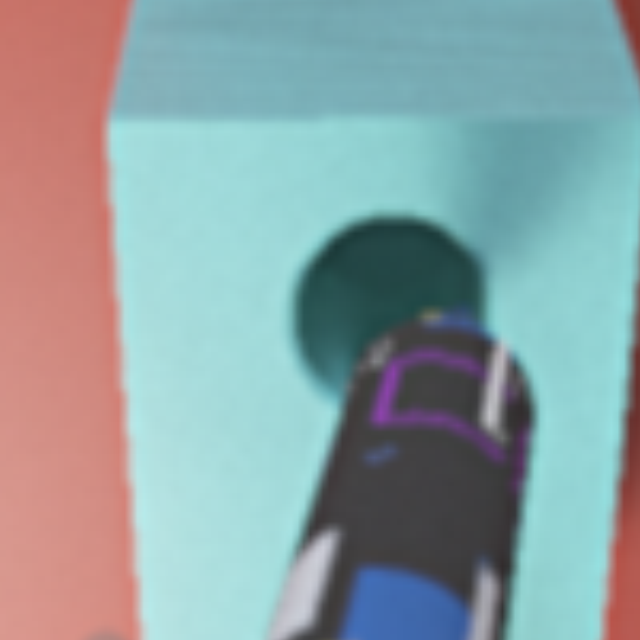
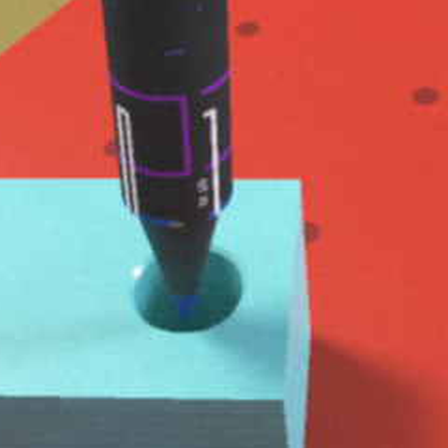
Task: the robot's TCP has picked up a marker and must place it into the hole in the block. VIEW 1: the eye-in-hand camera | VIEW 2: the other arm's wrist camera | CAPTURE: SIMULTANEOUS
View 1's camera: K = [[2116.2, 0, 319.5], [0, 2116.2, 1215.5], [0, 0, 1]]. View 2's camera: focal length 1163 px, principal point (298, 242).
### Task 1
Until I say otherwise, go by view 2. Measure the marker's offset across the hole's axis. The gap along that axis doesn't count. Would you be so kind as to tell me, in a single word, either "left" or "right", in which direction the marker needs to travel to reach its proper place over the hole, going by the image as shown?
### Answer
right

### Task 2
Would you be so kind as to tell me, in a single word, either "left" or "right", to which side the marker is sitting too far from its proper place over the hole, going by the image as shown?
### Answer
left

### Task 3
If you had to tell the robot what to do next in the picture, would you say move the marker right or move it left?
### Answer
I'd say move it right.

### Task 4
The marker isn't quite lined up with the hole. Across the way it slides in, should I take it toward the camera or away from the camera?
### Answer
away

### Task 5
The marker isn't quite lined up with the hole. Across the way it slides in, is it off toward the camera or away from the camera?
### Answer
toward

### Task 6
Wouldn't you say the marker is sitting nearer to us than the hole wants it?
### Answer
Yes

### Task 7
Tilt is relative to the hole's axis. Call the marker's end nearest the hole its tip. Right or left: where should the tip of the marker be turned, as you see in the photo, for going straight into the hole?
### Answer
right

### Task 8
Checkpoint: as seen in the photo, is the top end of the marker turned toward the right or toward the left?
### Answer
right

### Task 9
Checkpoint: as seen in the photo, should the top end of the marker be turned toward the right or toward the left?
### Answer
left

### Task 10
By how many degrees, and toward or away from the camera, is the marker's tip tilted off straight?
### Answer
6.3 degrees, toward the camera.

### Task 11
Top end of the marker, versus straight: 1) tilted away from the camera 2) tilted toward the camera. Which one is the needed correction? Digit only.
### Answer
2
